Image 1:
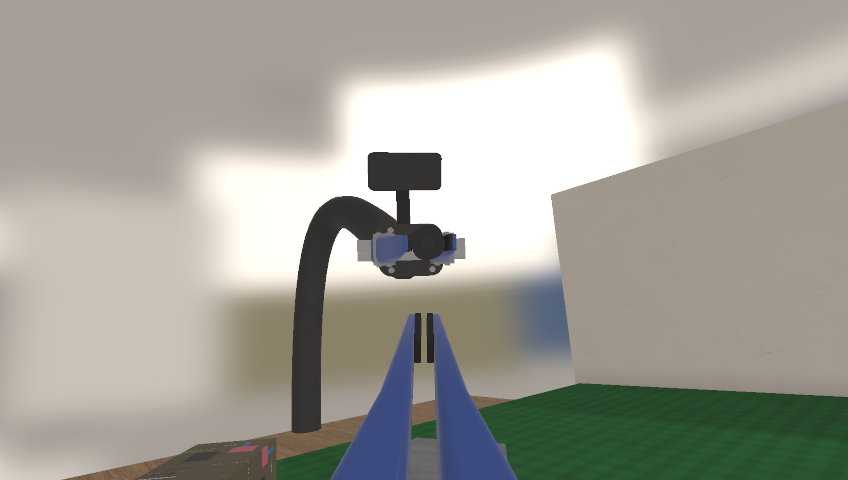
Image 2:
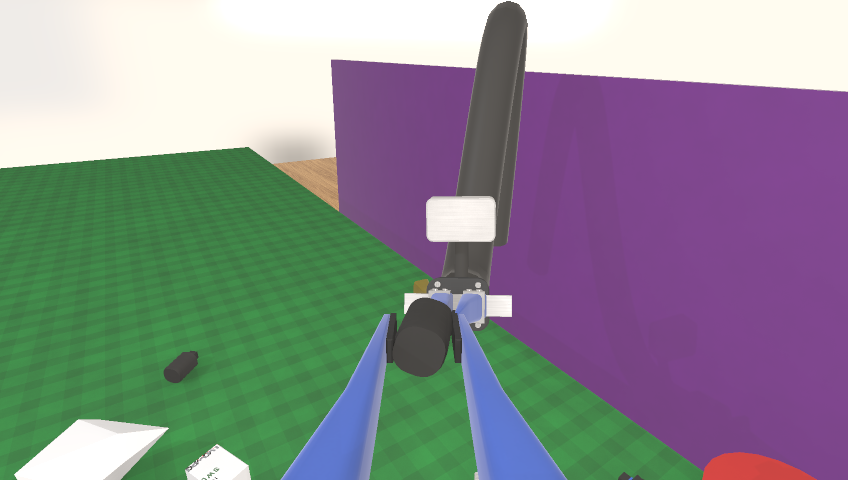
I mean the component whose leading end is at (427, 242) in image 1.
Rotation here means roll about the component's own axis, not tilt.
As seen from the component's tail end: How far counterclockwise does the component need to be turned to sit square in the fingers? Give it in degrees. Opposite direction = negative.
18
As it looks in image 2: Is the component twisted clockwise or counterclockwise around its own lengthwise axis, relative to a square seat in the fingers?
Clockwise
